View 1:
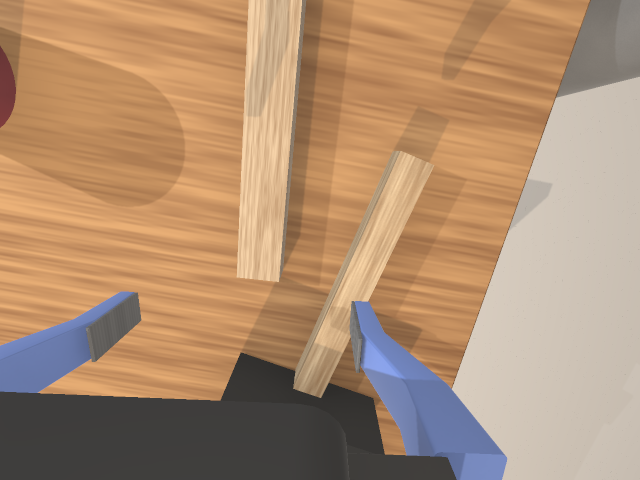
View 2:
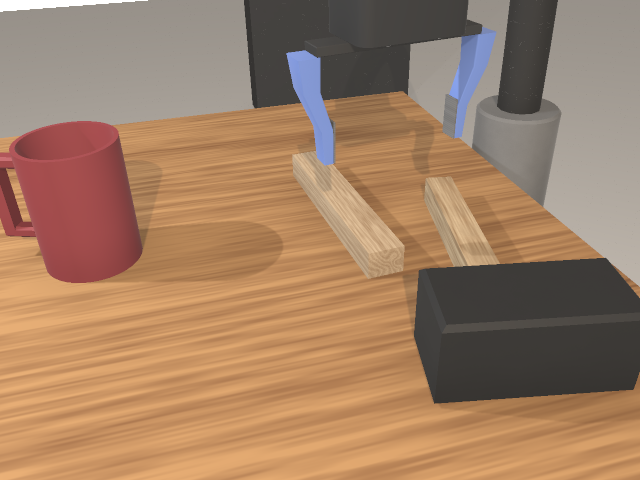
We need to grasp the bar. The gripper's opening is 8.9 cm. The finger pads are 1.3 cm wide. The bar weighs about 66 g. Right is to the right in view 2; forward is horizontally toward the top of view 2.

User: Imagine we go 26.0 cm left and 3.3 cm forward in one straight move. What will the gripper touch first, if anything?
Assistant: The mug
